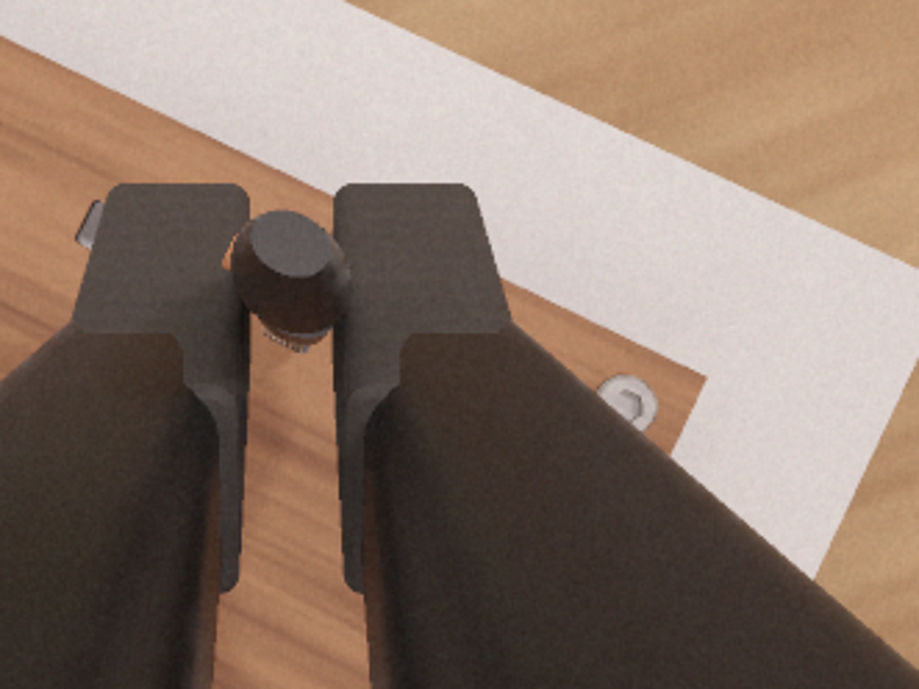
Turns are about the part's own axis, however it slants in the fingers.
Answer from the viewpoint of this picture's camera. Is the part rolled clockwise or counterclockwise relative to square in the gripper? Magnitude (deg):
clockwise, 26°
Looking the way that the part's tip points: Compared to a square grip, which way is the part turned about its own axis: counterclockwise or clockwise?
clockwise
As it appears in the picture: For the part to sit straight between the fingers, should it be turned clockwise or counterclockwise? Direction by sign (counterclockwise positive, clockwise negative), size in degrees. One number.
+26
